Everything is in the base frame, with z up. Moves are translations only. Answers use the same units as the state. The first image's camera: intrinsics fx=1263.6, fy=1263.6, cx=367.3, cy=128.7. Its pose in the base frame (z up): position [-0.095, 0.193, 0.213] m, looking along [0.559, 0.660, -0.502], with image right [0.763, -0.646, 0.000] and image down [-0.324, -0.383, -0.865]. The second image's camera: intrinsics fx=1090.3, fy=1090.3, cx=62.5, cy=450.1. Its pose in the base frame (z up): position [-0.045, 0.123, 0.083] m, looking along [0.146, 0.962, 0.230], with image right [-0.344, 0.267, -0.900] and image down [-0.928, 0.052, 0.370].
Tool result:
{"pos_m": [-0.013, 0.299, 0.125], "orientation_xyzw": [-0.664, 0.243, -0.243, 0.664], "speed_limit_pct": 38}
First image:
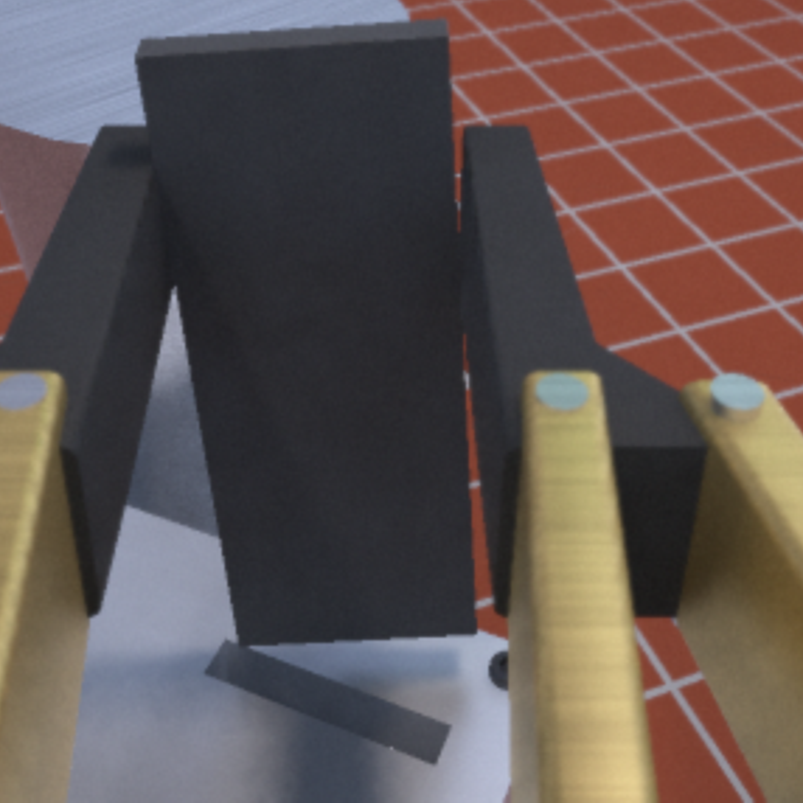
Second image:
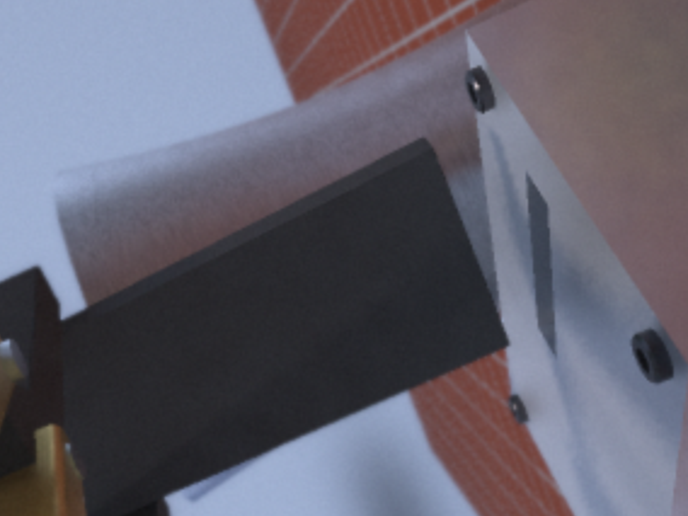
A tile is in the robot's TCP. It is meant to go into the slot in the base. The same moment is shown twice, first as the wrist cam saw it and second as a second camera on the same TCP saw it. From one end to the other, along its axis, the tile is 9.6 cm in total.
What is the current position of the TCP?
[-0.013, 0.299, 0.125]
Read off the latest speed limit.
38%
